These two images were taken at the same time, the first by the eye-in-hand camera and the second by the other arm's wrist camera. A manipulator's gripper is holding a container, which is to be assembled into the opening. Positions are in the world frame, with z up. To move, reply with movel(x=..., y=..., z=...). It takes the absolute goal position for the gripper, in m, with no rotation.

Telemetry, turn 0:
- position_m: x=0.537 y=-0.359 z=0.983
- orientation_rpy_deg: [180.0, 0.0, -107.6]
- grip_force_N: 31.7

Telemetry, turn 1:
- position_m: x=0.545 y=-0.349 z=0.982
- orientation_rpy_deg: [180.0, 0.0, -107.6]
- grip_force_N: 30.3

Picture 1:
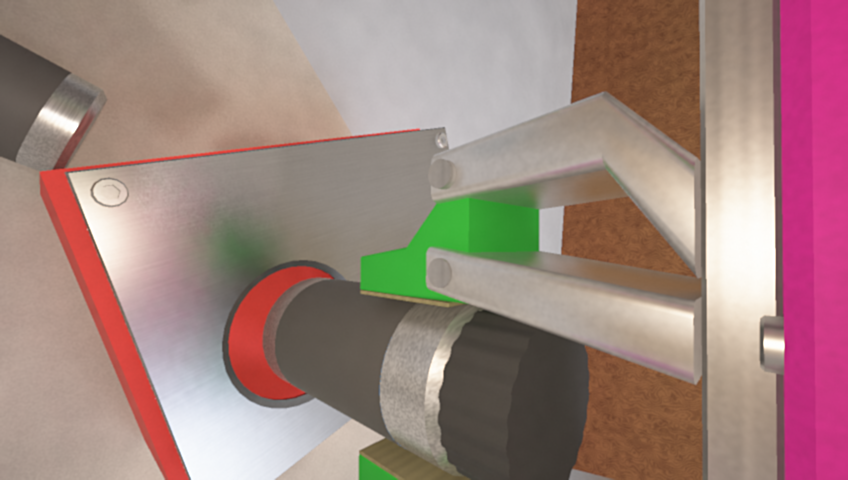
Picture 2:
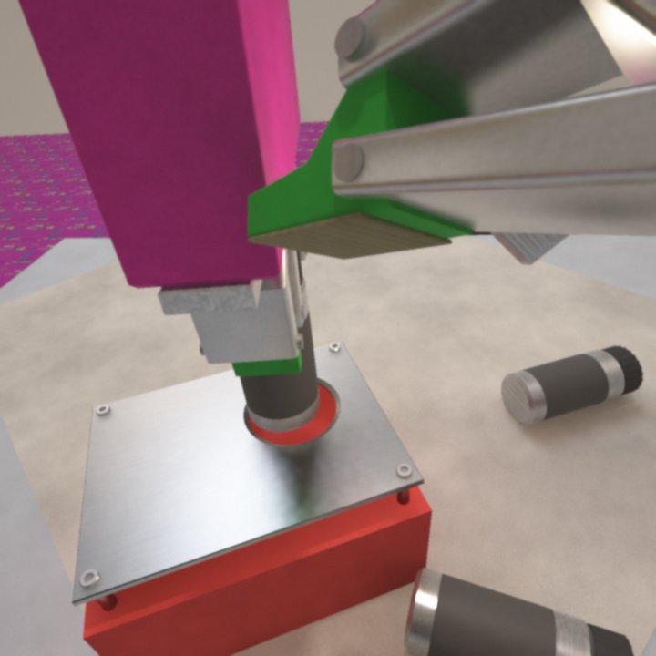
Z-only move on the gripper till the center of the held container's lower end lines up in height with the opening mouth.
movel(x=0.545, y=-0.349, z=0.981)
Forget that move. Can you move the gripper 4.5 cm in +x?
movel(x=0.590, y=-0.349, z=0.982)
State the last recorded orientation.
[180.0, 0.0, -107.6]
